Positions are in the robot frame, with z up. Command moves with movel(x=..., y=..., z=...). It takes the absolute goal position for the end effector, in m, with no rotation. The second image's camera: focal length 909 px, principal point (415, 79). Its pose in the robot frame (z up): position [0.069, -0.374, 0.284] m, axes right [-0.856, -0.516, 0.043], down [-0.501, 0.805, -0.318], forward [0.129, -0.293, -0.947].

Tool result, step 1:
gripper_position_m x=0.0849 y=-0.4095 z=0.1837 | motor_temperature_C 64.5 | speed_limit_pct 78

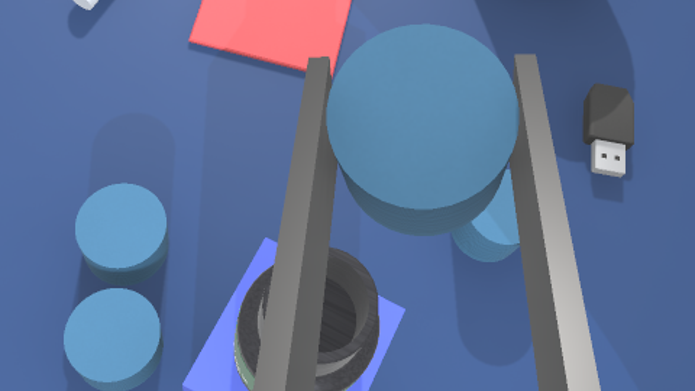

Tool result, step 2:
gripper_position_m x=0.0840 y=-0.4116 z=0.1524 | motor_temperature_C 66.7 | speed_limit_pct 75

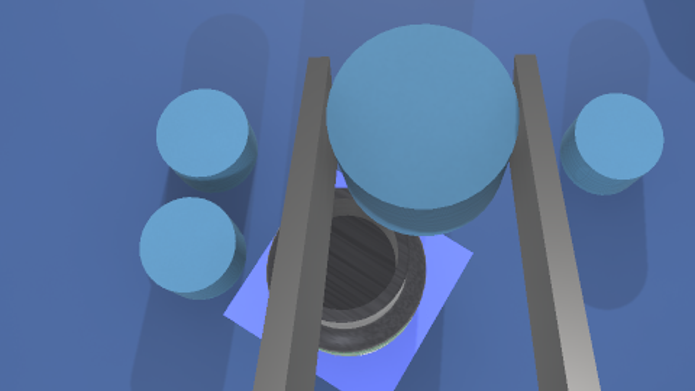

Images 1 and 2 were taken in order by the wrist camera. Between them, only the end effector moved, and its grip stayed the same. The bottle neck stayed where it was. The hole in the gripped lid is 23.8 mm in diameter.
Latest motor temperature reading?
66.7 C
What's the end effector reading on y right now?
-0.4116 m
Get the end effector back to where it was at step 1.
movel(x=0.0849, y=-0.4095, z=0.1837)
